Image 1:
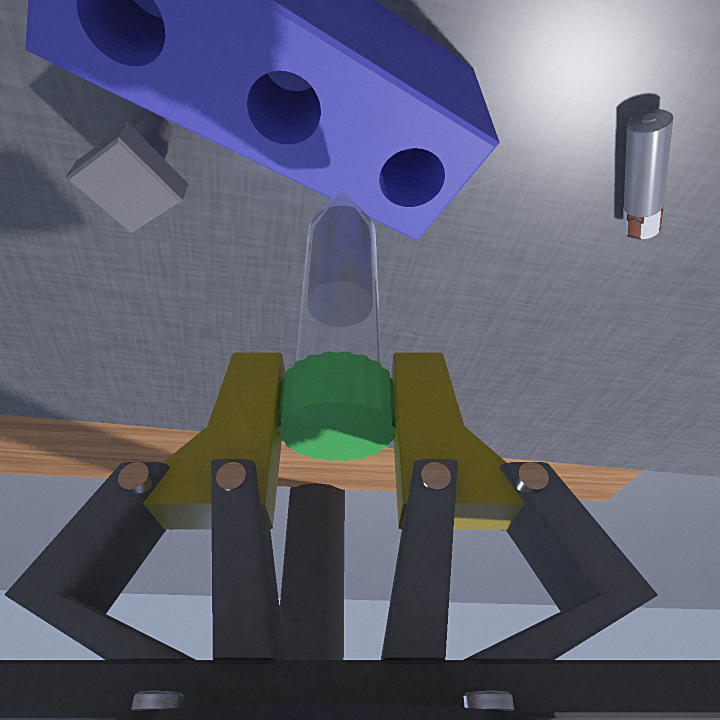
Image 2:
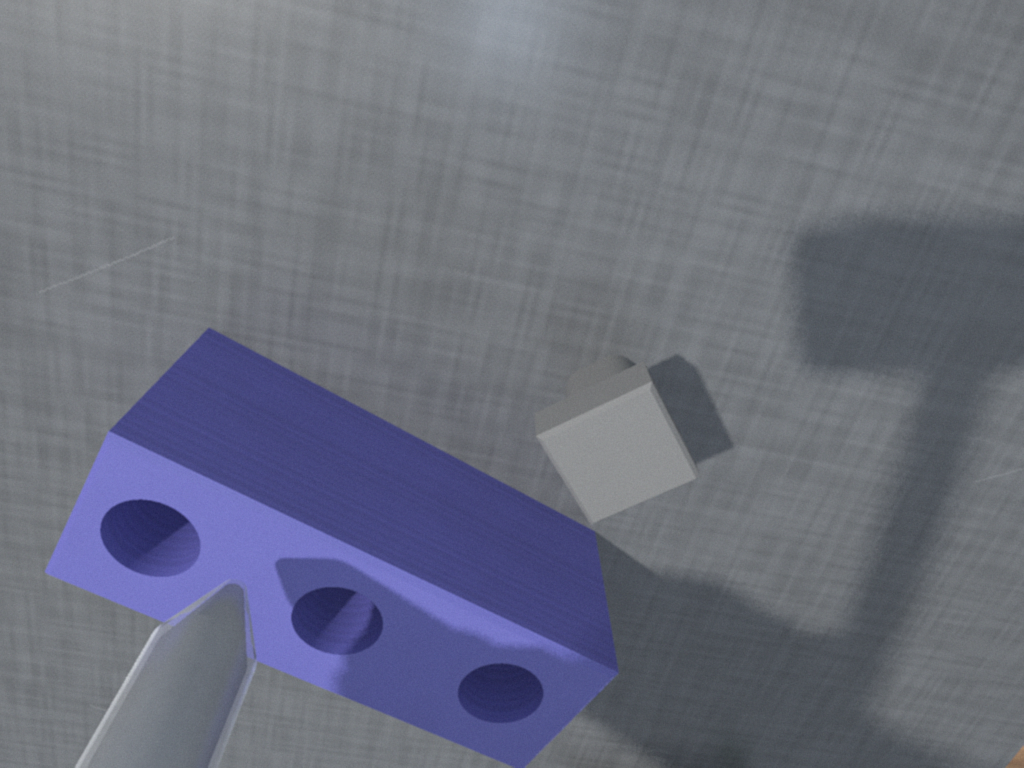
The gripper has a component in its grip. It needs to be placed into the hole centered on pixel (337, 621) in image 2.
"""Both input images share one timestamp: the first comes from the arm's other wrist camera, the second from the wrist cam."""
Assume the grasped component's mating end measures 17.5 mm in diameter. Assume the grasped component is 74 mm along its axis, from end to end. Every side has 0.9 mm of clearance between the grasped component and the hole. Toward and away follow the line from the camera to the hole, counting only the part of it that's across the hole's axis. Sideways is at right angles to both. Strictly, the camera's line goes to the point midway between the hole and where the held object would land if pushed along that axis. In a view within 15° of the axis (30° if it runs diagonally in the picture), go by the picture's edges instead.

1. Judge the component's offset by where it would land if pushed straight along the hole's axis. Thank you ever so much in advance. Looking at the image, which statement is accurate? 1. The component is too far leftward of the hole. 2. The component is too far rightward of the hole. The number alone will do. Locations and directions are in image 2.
1
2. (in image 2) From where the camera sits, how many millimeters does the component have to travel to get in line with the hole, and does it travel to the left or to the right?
21 mm, to the right
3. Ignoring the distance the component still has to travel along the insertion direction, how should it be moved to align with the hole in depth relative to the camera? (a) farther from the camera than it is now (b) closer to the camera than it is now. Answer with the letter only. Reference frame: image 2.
a
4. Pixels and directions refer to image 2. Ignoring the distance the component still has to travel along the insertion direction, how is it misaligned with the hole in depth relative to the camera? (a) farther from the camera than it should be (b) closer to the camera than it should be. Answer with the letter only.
b
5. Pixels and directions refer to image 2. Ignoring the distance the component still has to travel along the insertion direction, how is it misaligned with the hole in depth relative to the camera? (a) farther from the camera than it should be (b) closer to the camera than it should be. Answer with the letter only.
b
